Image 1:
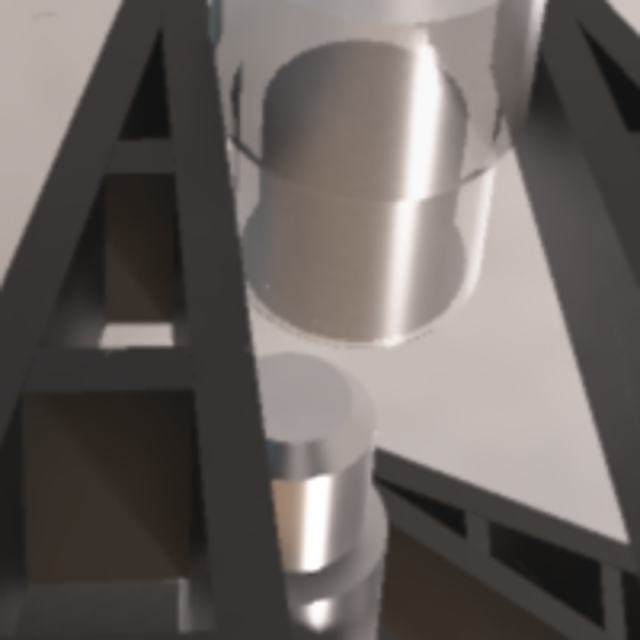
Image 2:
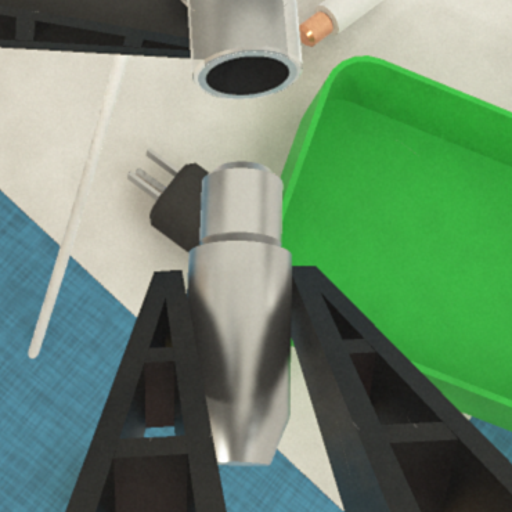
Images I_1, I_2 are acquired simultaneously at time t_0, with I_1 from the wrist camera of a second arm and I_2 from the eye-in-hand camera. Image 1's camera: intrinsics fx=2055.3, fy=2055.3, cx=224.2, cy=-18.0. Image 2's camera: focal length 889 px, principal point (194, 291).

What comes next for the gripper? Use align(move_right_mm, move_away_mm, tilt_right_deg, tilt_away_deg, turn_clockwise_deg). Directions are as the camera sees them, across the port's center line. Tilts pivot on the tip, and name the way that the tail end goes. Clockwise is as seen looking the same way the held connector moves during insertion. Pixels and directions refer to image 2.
align(2.0, -3.3, 5, 1, 0)
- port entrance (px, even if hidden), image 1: (352, 252)
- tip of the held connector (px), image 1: (291, 396)
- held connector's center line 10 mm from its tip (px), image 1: (286, 486)
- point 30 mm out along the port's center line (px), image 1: (330, 503)
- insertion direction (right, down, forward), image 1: [0.02, -0.75, -0.66]
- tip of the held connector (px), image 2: (242, 172)
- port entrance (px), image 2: (247, 76)
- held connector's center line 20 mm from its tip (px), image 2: (239, 293)
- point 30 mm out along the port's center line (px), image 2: (261, 256)
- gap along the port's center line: 15 mm
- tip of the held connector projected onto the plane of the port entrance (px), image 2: (236, 86)
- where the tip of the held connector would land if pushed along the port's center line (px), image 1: (300, 264)

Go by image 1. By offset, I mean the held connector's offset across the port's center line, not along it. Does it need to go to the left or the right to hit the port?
right
